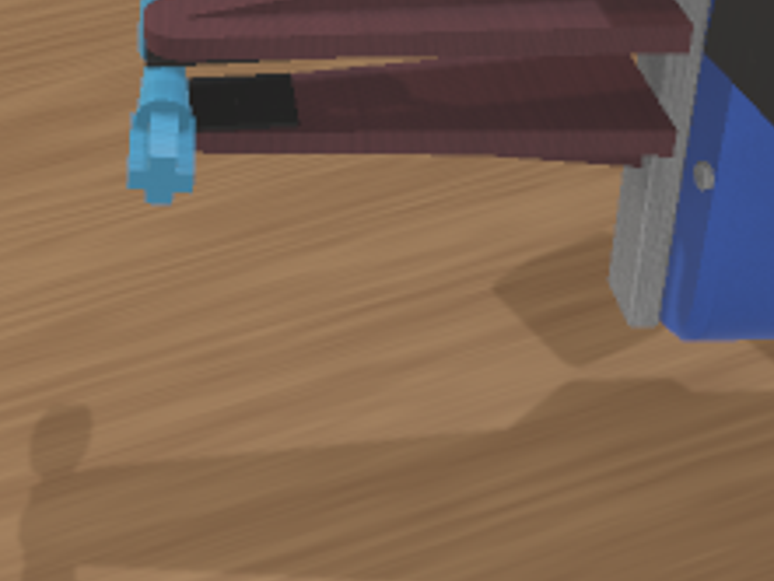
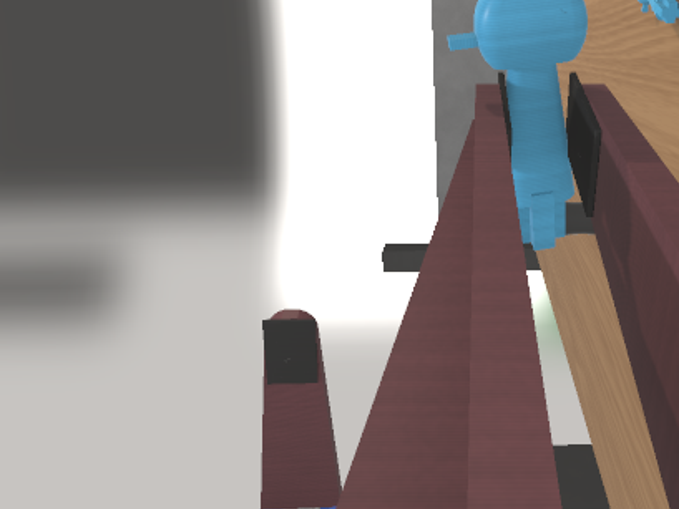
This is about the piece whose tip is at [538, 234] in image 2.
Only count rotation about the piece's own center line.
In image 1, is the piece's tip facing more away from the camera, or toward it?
toward

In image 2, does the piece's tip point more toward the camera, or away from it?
away

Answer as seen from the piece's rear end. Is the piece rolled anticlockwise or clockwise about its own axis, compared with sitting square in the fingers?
anticlockwise

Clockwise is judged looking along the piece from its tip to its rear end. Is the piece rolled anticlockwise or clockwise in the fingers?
clockwise
